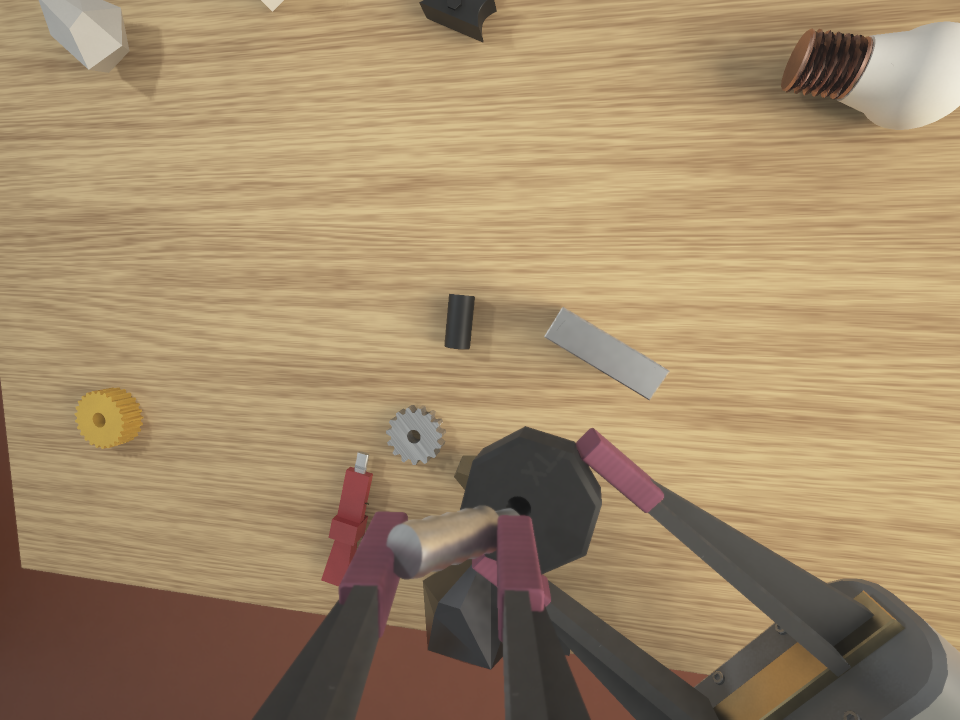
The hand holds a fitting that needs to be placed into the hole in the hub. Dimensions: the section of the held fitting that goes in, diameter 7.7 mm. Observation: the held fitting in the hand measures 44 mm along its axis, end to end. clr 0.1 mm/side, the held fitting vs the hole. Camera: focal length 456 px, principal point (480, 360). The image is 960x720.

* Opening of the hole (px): (518, 508)
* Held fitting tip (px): (513, 520)
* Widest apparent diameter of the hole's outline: 26 px
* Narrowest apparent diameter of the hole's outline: 24 px
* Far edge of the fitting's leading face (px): (510, 529)
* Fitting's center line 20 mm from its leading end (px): (472, 532)
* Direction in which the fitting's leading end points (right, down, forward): [0.61, 0.13, 0.79]
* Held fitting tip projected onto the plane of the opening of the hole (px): (518, 508)

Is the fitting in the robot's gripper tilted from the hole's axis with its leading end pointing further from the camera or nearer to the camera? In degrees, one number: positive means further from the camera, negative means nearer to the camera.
2.8

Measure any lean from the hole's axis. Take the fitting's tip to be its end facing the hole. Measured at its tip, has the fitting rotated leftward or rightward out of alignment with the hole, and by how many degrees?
Rightward, 26.8°

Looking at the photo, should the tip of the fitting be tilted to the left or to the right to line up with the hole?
To the left.
